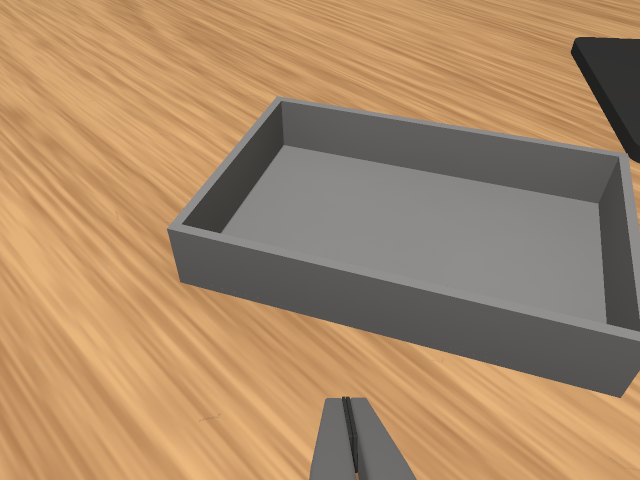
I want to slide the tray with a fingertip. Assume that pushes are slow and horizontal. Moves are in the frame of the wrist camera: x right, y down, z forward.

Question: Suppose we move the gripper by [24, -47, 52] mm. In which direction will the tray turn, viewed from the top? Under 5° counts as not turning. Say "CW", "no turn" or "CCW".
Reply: no turn

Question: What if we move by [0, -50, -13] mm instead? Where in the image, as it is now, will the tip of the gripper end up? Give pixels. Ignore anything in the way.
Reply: [348, 249]

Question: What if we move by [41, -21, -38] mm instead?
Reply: [530, 373]

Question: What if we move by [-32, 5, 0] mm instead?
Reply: [241, 428]

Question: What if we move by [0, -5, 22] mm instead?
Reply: [342, 377]
